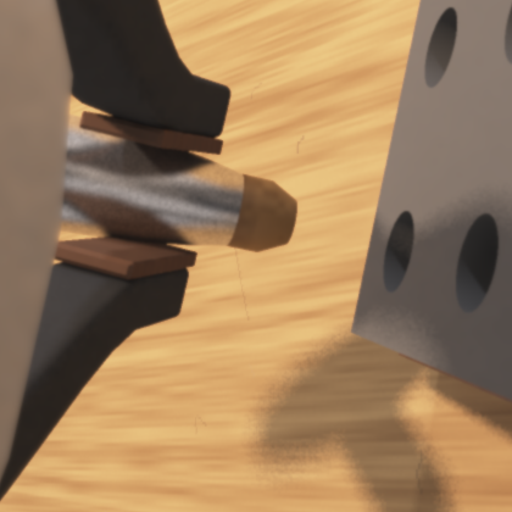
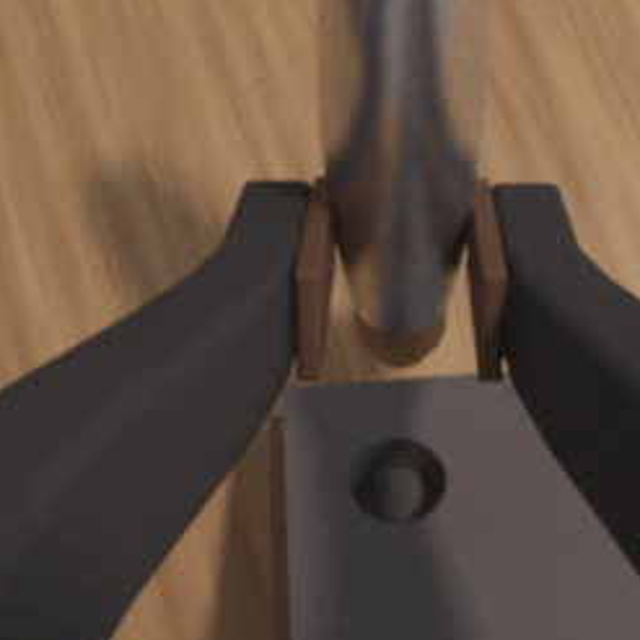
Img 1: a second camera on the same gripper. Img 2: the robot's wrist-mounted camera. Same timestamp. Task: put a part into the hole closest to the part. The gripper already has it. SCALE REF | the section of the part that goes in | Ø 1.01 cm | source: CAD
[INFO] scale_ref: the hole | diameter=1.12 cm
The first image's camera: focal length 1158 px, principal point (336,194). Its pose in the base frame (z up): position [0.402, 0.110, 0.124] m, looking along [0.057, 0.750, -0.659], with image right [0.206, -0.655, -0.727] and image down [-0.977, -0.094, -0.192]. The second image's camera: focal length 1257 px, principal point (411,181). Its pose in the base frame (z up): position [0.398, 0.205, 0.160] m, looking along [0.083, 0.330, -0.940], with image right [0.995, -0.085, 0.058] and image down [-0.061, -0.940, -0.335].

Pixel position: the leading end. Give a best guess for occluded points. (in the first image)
(290,222)

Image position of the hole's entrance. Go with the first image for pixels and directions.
(398,251)

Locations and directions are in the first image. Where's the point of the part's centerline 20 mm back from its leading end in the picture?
(148,191)

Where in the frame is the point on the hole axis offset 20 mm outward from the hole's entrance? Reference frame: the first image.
(254,220)

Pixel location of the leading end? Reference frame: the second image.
(399,345)

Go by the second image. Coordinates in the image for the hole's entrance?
(397,479)

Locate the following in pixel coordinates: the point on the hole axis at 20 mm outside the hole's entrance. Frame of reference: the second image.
(398,370)

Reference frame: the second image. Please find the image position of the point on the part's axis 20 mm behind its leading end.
(401,219)

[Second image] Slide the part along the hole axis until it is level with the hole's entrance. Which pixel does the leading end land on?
(399,417)

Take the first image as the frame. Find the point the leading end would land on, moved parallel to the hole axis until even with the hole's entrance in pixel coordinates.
(381,241)

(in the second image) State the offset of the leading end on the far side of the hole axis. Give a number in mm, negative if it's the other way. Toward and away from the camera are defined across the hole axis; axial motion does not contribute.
8.5

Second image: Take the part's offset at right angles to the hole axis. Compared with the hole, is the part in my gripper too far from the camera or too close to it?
It's too far from the camera.
